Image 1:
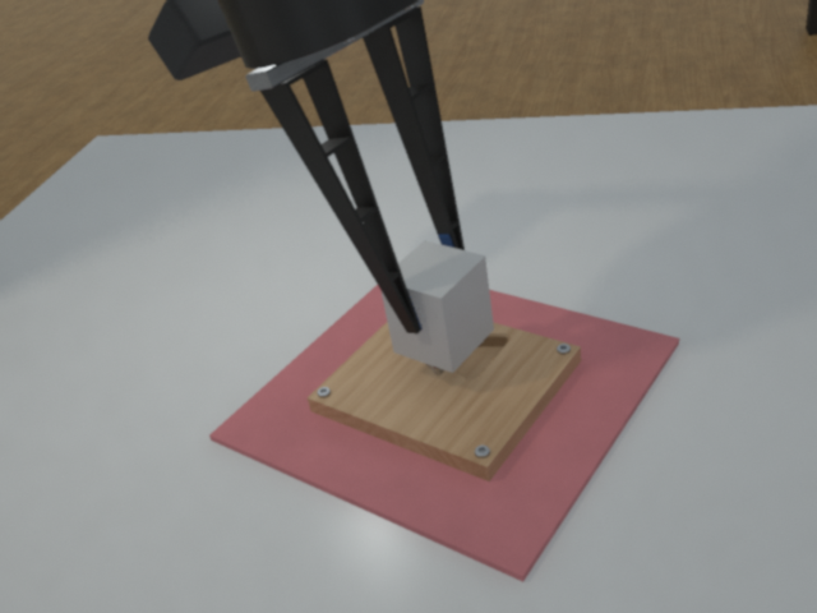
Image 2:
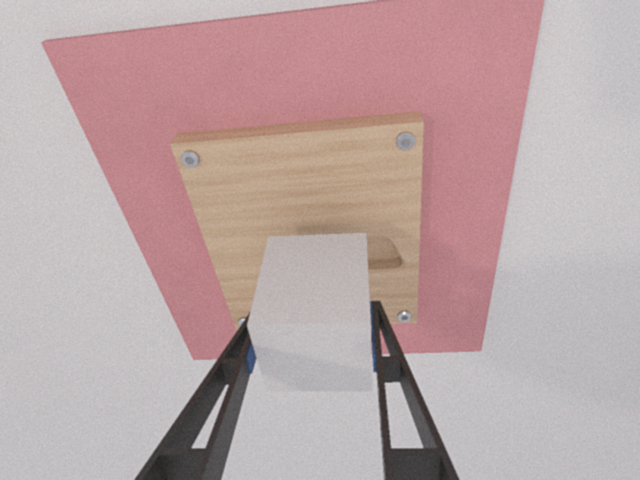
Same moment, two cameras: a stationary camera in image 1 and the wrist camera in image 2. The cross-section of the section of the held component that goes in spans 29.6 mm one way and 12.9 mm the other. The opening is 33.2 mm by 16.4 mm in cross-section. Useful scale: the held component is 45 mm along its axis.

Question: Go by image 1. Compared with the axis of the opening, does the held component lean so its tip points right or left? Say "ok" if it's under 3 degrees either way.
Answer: ok

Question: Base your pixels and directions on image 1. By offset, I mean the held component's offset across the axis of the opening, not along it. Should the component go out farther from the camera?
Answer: Yes

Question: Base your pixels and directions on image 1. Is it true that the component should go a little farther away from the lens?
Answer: Yes

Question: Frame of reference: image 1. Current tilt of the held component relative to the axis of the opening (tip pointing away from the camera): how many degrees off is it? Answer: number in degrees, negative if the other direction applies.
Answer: 0.1

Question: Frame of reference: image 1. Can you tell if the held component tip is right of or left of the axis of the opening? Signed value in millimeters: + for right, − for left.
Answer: -13.6

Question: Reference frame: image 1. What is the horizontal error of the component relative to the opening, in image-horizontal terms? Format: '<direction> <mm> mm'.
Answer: left 13.6 mm
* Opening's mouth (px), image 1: (476, 352)
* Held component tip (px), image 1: (446, 353)
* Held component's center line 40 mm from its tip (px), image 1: (433, 278)
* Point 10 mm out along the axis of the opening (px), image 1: (474, 335)
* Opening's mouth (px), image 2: (359, 256)
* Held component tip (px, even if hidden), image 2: (321, 256)
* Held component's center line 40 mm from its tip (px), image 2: (315, 345)
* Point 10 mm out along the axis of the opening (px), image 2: (359, 273)
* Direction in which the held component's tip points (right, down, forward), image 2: [0.05, -0.62, 0.78]
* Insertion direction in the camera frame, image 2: [0.05, -0.62, 0.78]
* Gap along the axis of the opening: 7.2 mm
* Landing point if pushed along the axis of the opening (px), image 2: (322, 244)
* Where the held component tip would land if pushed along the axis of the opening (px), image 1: (448, 365)
